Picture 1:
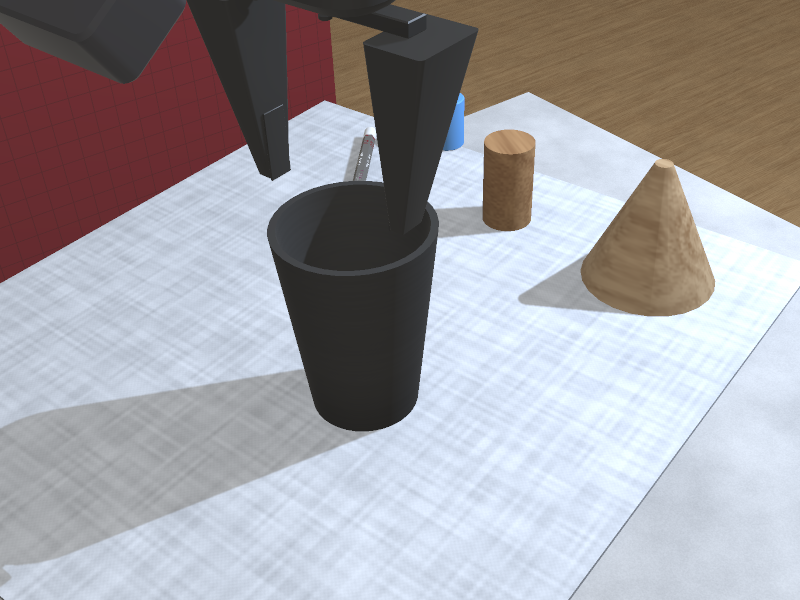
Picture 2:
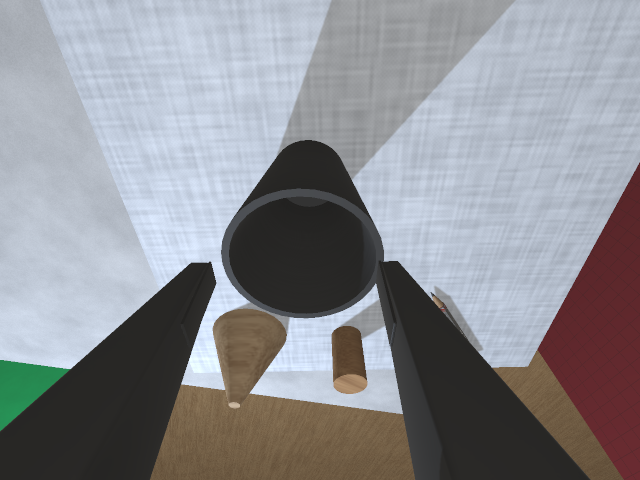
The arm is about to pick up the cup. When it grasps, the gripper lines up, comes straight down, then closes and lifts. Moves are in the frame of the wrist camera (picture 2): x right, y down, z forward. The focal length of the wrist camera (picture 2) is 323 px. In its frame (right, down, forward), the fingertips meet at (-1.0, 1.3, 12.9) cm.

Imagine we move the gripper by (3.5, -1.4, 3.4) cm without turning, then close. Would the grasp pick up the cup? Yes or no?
Yes

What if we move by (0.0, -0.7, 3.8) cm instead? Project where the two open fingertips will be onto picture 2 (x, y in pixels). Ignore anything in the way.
(237, 252) and (364, 251)

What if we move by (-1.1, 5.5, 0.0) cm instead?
(187, 410) and (350, 409)

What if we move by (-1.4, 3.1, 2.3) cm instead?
(201, 333) and (339, 332)

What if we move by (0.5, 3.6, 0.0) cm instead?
(226, 362) and (389, 361)
